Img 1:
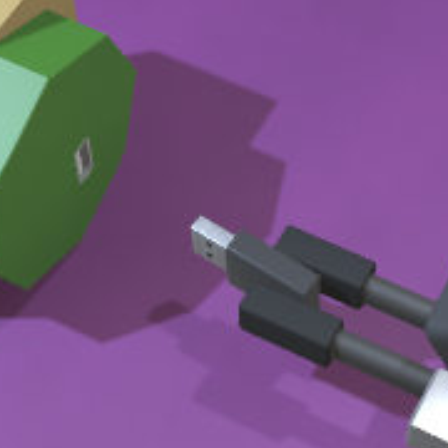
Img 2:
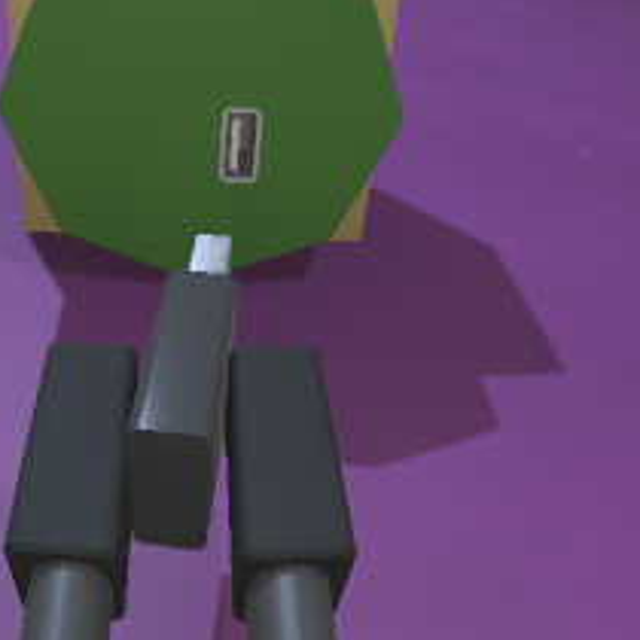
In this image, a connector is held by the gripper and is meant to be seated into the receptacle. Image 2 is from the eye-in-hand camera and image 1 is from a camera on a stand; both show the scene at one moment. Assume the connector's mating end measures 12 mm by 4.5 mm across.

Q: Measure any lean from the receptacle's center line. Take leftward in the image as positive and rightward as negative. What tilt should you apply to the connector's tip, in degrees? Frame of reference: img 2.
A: 8°
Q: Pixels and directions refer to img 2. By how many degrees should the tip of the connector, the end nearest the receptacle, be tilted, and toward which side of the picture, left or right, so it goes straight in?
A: 8° to the left
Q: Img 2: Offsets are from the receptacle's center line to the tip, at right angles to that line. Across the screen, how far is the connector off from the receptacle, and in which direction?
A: 5.8 mm to the left
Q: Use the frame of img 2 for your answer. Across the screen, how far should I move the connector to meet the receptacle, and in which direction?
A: 5.8 mm to the right
